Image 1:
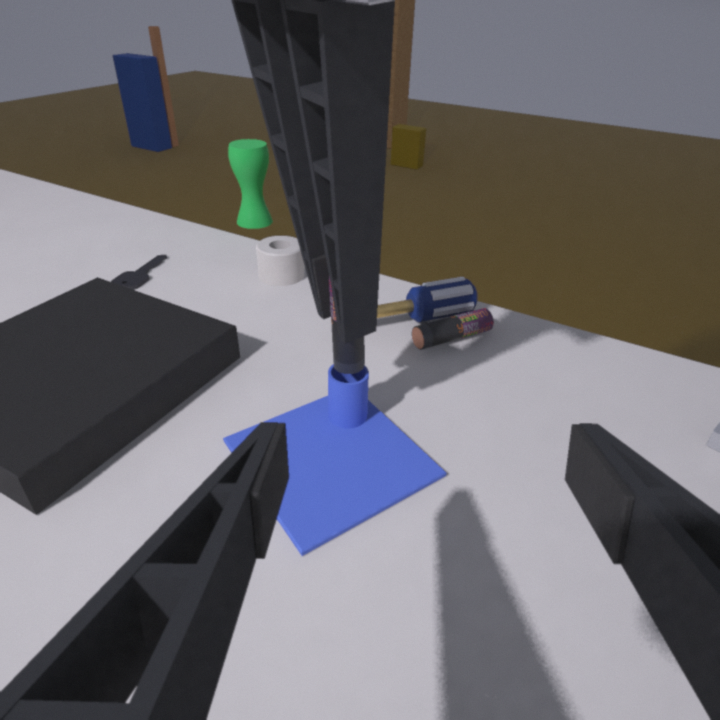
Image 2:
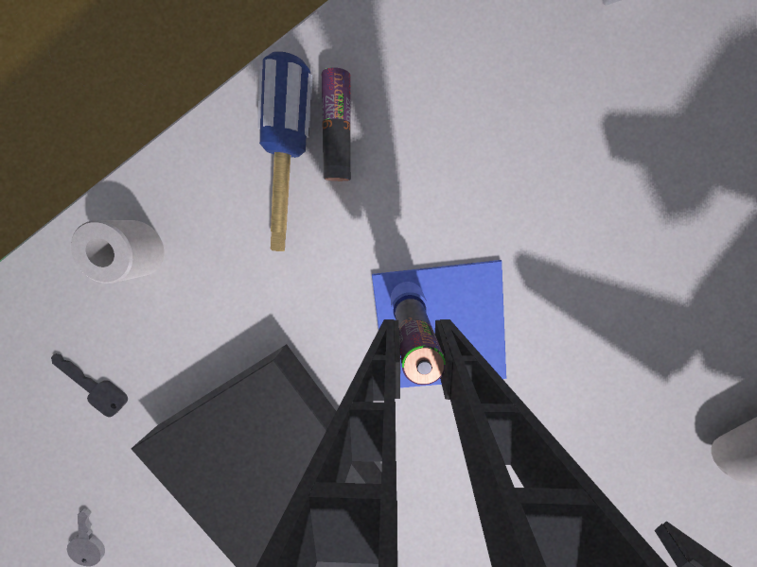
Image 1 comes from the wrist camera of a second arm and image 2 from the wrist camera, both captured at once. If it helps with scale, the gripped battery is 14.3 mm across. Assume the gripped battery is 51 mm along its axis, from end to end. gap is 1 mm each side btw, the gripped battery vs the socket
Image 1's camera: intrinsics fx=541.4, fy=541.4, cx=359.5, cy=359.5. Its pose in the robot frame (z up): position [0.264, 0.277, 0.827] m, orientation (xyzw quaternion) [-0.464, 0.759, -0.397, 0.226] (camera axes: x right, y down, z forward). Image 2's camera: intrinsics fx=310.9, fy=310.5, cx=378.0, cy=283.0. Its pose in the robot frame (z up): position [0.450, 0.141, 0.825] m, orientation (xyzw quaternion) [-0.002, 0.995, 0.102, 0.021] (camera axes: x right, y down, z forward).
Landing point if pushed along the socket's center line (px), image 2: [409, 310]
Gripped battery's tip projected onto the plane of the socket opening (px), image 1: [348, 371]
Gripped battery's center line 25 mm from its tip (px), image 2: [415, 334]
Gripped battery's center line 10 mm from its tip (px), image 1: [348, 347]
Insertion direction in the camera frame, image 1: [-0.03, 0.81, 0.58]
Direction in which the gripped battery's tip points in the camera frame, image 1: [0.01, 0.78, 0.63]
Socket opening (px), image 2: [409, 310]
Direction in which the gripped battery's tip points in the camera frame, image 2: [0.01, -0.26, 0.97]
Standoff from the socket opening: 4.1 mm
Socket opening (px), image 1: [348, 372]
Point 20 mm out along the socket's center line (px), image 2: [412, 324]
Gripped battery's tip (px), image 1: [349, 364]
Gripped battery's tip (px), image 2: [410, 312]

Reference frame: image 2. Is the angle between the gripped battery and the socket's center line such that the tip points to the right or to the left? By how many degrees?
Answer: 1° left

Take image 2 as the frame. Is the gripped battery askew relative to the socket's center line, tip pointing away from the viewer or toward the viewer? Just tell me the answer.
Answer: Toward

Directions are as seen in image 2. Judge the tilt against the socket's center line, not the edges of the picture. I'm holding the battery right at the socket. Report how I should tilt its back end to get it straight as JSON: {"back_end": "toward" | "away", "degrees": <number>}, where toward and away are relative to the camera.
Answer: {"back_end": "toward", "degrees": 3}

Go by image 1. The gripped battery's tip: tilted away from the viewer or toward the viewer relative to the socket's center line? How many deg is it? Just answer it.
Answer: 3° away
